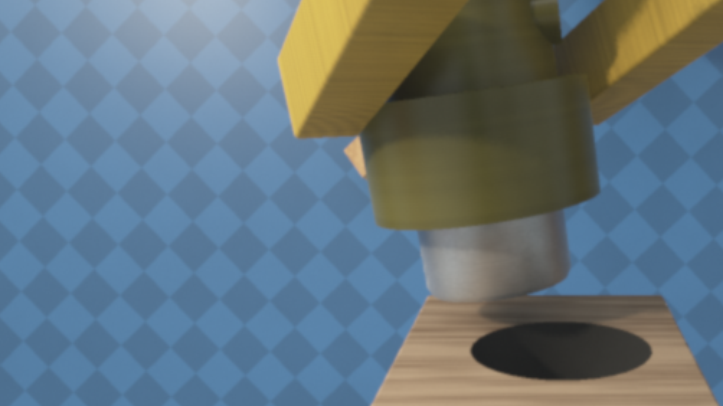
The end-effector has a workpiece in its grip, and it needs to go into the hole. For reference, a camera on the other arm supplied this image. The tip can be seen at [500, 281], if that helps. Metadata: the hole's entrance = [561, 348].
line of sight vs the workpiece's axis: 76 degrees
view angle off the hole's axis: 71 degrees
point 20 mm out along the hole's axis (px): [561, 218]
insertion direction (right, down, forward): [0.00, 0.97, 0.25]
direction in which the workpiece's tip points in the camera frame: [0.13, 0.96, 0.25]
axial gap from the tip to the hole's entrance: 6.7 mm
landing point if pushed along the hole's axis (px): [500, 320]
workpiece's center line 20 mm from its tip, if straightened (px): [498, 162]

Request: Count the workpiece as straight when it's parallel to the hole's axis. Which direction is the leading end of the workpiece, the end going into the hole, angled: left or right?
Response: right

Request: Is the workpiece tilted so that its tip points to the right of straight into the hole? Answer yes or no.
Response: yes

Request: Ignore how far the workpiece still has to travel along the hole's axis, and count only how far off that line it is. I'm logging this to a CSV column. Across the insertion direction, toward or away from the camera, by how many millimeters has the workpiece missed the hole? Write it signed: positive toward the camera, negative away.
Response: -14.8
